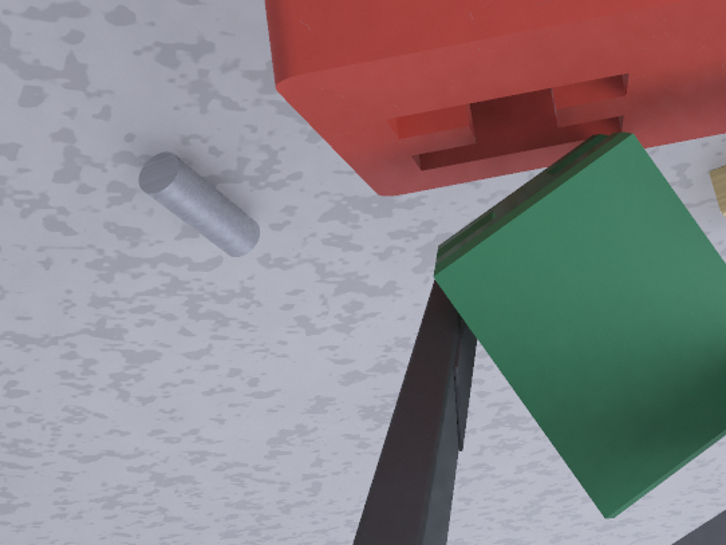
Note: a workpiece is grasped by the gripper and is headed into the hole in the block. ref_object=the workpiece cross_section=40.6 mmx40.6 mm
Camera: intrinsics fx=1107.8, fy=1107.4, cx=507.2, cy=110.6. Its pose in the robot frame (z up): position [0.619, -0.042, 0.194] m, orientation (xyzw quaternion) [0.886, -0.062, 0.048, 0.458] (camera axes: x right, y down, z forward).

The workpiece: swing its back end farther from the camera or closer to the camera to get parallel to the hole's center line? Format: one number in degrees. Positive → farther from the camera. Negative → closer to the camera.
-16
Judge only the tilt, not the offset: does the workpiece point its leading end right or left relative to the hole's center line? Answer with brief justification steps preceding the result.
Leading end at (522, 193)
50 mm back along its center line: (680, 416)
If it were straight, that would be at (574, 476)
The difference has a component of 118.7 px right
At about 5.65 px/mm, that's 118.7 / 5.65 = 21.0 mm
Its back end leans asin(21.0 / 50) = 25° that way, so its leading end points left
So: left
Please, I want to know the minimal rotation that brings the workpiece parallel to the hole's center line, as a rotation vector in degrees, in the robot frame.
[-14, -24, -8]
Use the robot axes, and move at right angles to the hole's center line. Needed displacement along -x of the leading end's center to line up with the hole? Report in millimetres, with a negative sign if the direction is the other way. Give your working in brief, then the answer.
Move right ≈ 1.0 mm, along [1.00, 0.04, -0.01]
Move farther from the camera ≈ 0.6 mm, along [0.04, -0.94, -0.34]
x: 1.0 × 1.0 + 0.6 × 0.04 = 1.0 mm
So: -1.0
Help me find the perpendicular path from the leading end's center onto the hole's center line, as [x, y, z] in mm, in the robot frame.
[1.0, -0.5, -0.2]
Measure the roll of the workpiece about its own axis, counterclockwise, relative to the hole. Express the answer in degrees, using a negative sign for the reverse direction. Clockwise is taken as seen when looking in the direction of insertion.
-1
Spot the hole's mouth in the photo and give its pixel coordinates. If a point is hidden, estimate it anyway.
(514, 126)
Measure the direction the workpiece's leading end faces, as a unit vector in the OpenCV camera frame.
[-0.58, -0.82, 0.00]
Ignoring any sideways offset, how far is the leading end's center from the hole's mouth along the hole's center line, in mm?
12.8 mm
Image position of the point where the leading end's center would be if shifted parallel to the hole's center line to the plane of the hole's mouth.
(509, 126)
